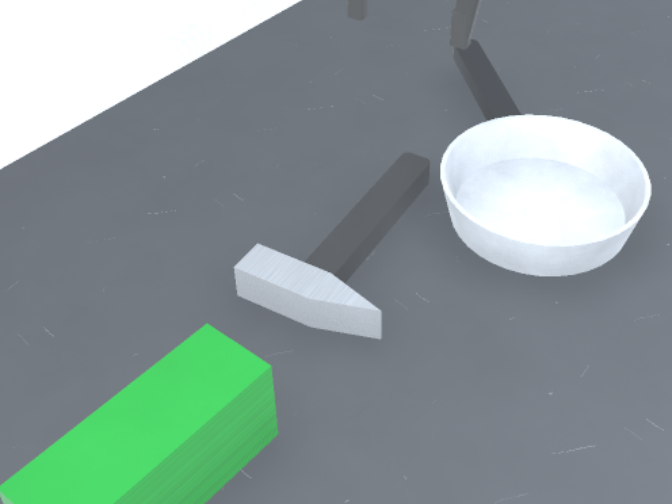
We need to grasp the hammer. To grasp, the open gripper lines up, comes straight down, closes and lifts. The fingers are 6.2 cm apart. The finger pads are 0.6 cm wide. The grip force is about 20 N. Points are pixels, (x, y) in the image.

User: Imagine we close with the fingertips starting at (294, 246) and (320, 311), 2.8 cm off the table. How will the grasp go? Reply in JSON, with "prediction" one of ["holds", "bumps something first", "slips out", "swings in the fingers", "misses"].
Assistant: {"prediction": "misses"}
